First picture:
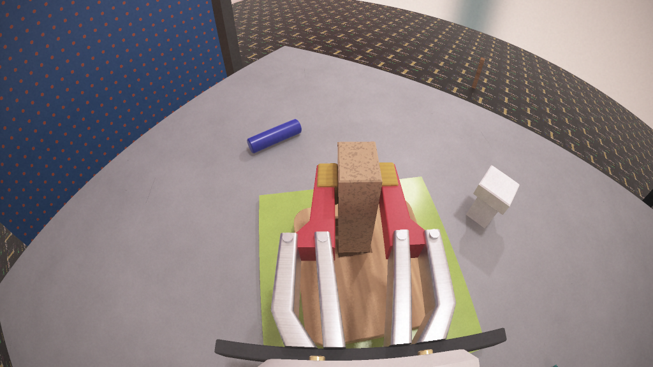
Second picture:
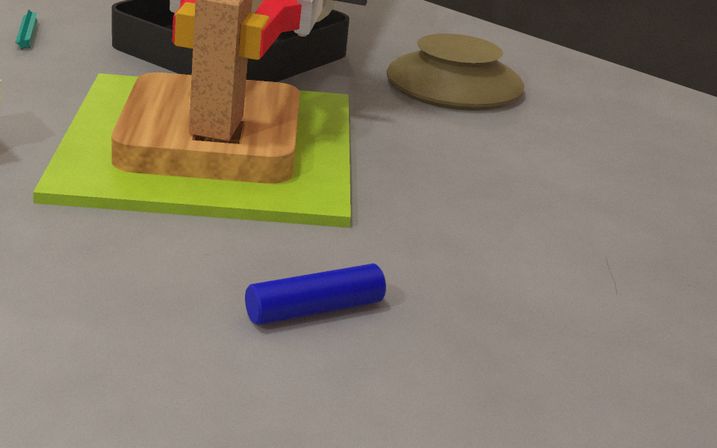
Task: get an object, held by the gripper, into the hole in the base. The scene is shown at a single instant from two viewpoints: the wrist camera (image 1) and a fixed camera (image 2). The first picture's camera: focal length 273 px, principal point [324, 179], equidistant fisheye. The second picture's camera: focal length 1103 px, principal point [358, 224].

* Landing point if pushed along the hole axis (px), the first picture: [352, 234]
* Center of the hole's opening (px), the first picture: [350, 234]

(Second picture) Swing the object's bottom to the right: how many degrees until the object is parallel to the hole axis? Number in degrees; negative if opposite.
+1
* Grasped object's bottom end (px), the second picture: [216, 126]
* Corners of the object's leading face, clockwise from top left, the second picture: [205, 112], [241, 118], [228, 141], [190, 134]

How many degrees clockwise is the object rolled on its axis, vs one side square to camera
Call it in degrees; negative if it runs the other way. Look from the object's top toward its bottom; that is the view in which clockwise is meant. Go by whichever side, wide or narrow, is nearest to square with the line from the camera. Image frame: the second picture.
+13
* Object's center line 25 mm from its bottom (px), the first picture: [354, 212]
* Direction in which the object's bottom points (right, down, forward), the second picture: [-0.12, 0.86, 0.50]

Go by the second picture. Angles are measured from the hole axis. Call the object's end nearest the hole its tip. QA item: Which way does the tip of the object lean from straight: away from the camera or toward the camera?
The tip leans 2° away from the camera.
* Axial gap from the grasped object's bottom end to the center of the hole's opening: 1 mm

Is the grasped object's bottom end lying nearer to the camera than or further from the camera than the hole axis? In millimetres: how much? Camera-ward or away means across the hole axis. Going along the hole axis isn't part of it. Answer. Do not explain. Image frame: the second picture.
1 mm further
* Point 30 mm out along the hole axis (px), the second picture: [222, 71]
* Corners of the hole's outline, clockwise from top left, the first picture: [331, 218], [361, 214], [370, 251], [338, 256]
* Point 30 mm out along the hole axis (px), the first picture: [353, 209]

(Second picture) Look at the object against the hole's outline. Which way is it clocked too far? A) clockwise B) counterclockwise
A
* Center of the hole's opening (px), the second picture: [219, 128]
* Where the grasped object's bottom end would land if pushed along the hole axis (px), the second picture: [216, 128]

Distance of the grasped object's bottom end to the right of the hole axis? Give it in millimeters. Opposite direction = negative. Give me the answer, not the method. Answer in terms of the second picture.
-2
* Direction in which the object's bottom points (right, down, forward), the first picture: [0.04, 0.68, 0.73]
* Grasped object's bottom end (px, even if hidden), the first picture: [353, 234]
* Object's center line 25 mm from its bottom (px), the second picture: [219, 79]
